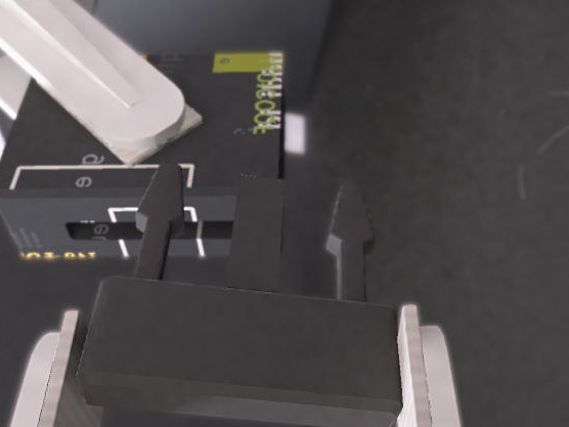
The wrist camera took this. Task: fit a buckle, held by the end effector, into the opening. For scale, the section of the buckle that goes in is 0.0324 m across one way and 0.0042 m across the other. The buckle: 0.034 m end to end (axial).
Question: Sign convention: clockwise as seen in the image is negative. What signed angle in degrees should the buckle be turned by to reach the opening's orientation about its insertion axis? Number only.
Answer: 10

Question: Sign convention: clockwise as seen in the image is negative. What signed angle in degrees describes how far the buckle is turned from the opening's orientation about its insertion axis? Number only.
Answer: -10

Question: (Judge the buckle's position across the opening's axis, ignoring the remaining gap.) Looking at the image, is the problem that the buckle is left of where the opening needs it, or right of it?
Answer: It's right of it.

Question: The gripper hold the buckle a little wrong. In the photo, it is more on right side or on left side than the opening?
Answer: Right side

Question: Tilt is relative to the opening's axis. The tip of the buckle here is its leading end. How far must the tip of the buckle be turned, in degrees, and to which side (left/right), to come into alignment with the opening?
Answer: 2 degrees, left

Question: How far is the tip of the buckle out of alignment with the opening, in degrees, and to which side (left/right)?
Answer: 2 degrees, right

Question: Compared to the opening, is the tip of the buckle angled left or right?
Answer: Right.

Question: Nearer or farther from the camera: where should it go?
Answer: farther

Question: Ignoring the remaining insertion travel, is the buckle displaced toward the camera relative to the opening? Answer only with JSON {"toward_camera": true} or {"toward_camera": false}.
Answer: {"toward_camera": true}

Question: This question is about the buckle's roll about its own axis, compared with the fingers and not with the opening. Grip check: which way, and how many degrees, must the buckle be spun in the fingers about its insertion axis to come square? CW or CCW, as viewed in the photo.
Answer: CCW 10°
